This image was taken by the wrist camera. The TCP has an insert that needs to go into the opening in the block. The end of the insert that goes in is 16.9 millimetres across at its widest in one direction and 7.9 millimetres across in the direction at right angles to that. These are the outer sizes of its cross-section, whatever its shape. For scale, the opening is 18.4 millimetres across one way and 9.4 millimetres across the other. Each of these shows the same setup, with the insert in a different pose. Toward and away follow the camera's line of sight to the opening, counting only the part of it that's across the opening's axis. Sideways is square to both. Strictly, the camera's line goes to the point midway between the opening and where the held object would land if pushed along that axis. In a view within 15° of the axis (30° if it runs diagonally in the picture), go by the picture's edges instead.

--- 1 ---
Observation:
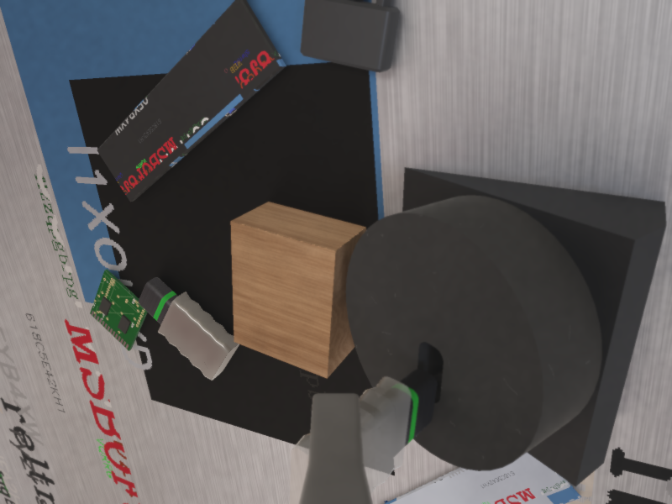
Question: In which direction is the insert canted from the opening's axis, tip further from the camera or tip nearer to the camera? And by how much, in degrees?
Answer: 12° further
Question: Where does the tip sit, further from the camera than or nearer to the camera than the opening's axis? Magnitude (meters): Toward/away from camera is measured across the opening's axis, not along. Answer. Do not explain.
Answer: 0.006 m further
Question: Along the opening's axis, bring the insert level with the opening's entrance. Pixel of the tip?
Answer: (427, 393)

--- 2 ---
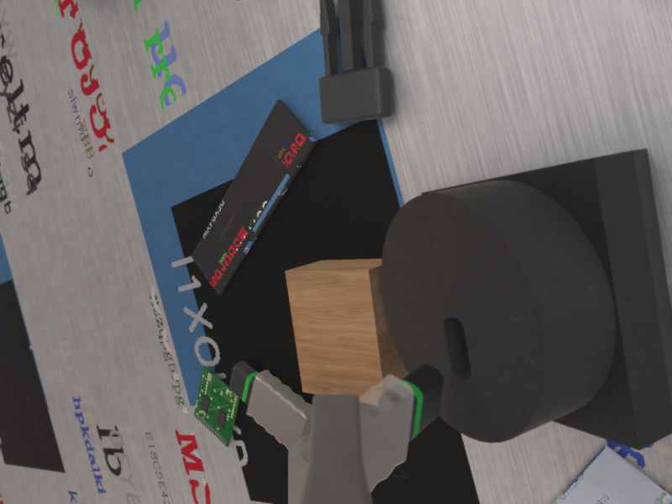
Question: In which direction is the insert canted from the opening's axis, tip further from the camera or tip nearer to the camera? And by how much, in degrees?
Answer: 15° further
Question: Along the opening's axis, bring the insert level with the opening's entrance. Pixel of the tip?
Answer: (463, 377)

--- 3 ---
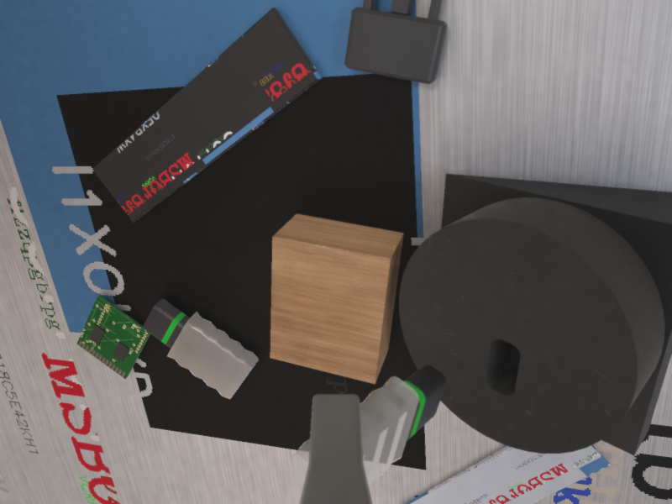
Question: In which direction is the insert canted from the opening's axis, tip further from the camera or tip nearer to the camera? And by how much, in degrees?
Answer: 0°
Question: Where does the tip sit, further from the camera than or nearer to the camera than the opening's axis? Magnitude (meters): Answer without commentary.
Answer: 0.006 m further
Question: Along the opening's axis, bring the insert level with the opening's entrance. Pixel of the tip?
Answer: (471, 355)

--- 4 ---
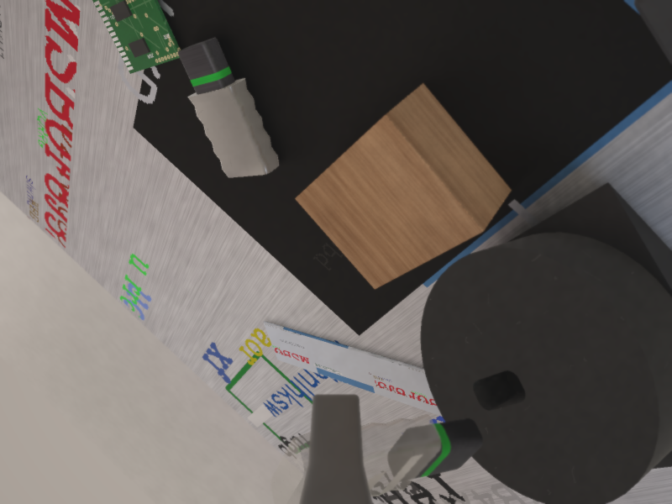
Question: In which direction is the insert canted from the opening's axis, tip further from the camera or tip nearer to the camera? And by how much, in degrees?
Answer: 3° nearer
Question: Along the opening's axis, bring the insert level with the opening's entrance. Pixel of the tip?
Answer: (509, 415)

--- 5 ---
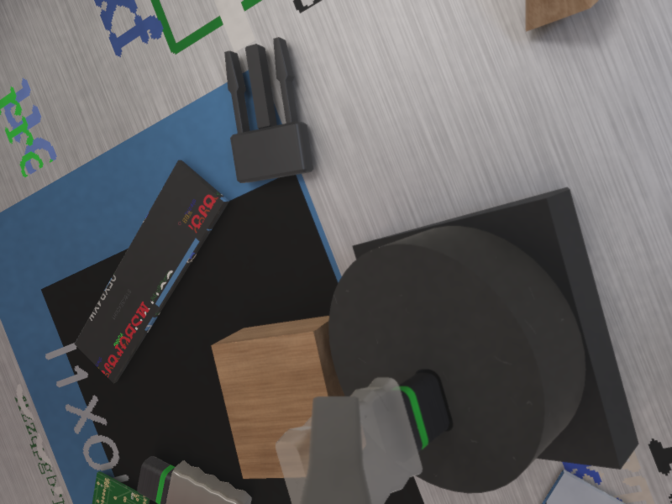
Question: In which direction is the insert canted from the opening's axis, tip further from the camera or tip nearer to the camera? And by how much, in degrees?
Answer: 0°
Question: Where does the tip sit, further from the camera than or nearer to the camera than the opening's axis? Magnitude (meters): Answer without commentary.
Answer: 0.000 m
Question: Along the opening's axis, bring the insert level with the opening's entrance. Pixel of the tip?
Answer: (433, 400)

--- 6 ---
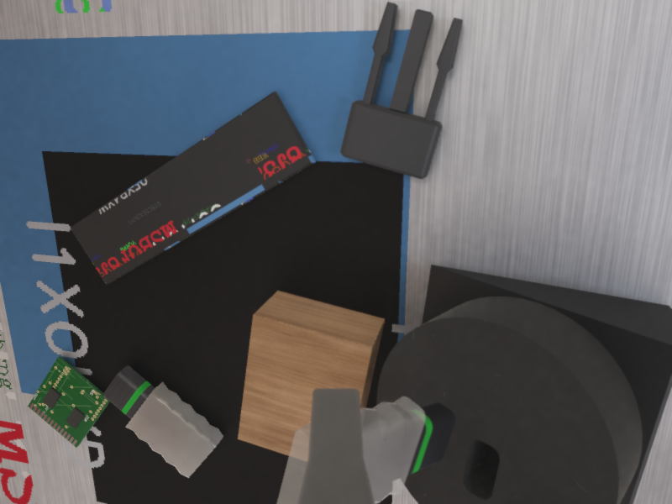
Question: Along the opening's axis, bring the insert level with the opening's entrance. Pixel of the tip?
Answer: (456, 417)

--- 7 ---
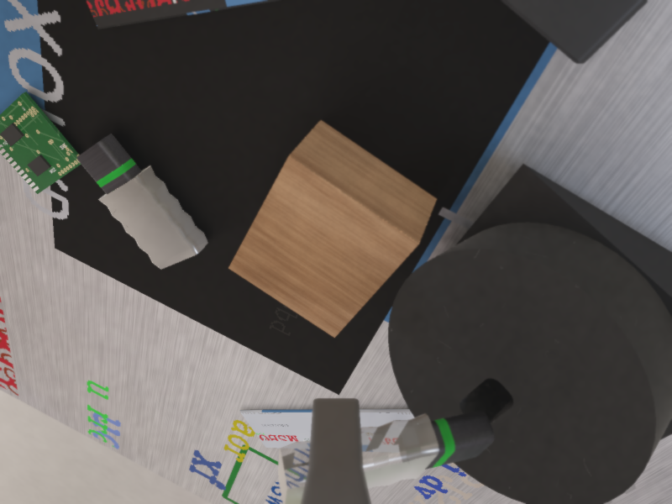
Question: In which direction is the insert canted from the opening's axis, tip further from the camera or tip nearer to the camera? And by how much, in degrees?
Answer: 17° nearer
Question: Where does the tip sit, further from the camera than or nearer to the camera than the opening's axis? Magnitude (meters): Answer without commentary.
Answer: 0.003 m nearer
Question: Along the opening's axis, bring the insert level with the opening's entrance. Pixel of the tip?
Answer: (503, 409)

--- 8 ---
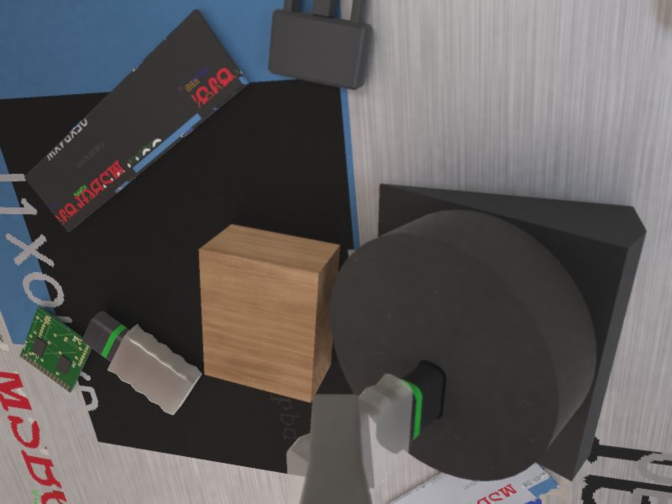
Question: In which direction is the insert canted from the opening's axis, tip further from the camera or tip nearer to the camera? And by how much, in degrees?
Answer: 0°
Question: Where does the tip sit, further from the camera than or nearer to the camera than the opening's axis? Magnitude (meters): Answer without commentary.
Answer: 0.000 m
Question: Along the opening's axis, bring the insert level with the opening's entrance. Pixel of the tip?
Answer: (430, 389)
